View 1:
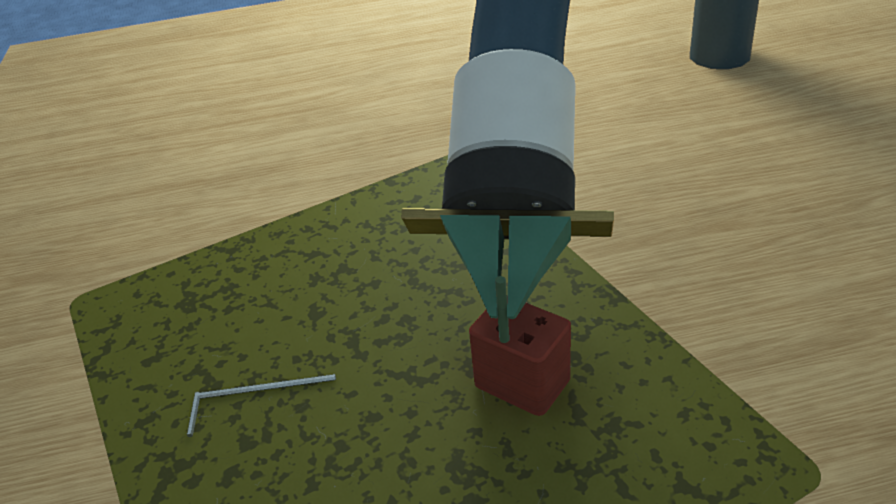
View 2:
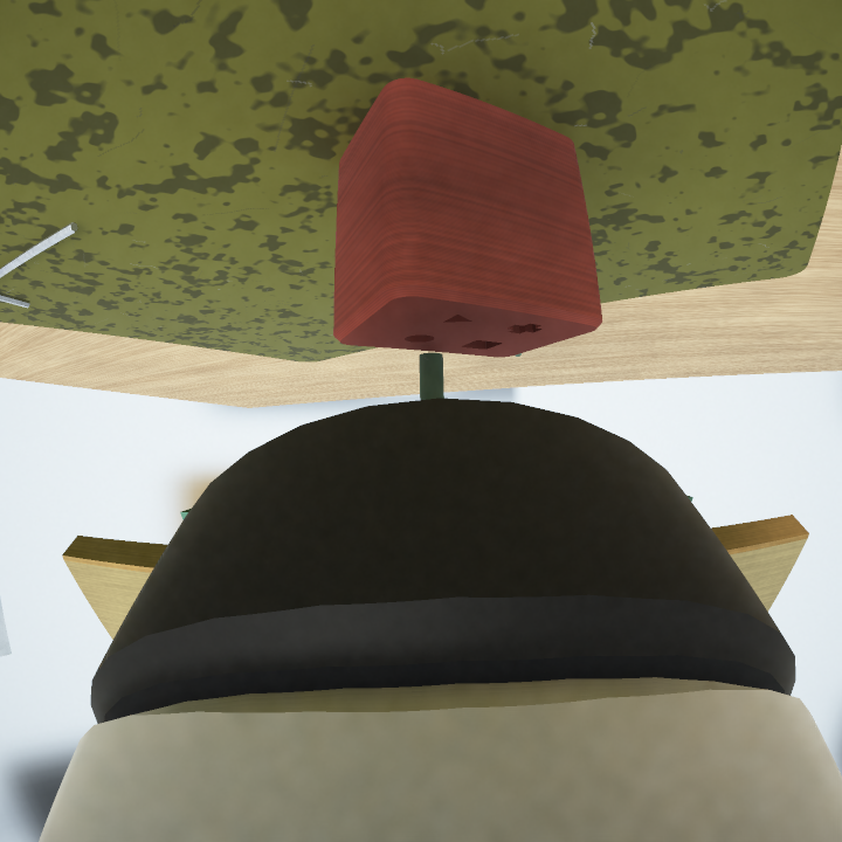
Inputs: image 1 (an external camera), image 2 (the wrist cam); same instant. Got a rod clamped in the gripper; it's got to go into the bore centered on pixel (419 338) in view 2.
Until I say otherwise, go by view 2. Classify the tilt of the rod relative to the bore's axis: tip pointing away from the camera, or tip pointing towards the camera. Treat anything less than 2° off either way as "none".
none
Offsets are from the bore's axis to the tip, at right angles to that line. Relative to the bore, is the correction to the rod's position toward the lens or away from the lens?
Toward the lens
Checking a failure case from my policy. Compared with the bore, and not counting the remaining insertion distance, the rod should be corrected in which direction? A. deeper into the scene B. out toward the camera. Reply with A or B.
B
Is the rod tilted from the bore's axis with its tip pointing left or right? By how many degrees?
0°
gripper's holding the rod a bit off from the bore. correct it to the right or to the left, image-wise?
to the left
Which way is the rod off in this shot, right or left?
It's off to the right.
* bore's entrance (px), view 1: (501, 328)
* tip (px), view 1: (504, 339)
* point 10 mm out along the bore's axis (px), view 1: (500, 315)
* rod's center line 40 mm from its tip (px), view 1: (500, 284)
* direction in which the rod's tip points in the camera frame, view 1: [0.09, 0.77, 0.63]
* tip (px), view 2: (430, 355)
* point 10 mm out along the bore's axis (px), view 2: (420, 385)
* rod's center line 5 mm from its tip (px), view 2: (431, 376)
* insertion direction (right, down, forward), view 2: [-0.03, -1.00, 0.07]
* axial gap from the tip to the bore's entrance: 1.5 mm
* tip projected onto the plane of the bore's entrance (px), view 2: (430, 348)
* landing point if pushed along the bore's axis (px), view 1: (504, 341)
